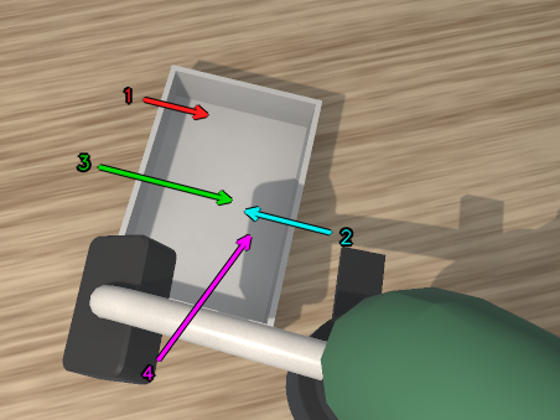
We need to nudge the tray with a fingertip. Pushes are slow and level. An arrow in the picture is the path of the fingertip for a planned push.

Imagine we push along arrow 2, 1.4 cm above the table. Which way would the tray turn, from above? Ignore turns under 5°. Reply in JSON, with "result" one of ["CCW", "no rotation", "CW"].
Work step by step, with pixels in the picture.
The push goes from (329, 232) to (247, 211).
In the picture, it goes mostly left.
The center of mass is at (216, 201).
The push's line passes through the center of mass.
Pushing left, through the center of mass, slides it with almost no turn.
Answer: {"result": "no rotation"}
